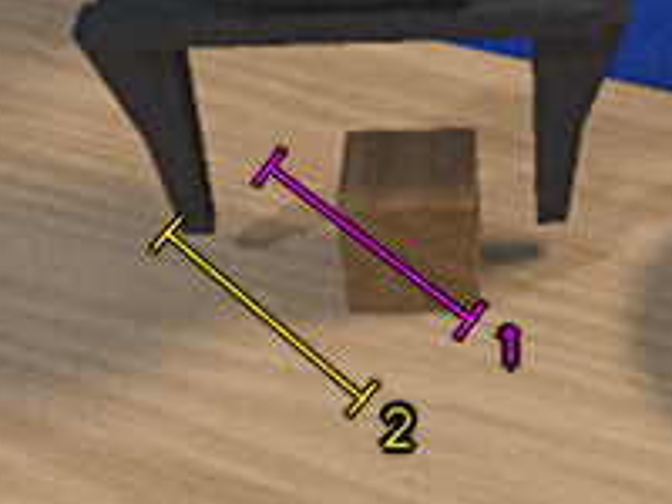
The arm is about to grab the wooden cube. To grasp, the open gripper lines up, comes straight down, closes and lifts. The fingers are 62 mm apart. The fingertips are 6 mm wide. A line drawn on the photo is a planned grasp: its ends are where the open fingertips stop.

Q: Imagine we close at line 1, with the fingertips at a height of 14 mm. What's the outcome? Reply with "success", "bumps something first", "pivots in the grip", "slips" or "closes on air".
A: slips
